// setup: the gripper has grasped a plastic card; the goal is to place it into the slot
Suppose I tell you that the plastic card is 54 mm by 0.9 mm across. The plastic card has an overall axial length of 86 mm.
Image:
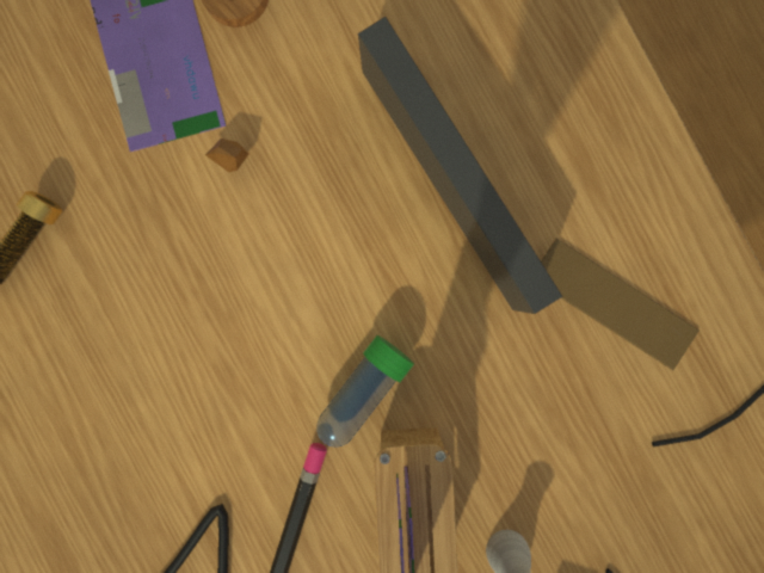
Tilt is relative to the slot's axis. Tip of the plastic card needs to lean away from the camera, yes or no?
No
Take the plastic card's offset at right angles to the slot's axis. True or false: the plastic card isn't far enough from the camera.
True
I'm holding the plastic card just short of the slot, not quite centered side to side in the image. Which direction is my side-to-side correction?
Rightward.
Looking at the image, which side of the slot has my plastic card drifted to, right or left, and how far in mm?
Left, 14 mm
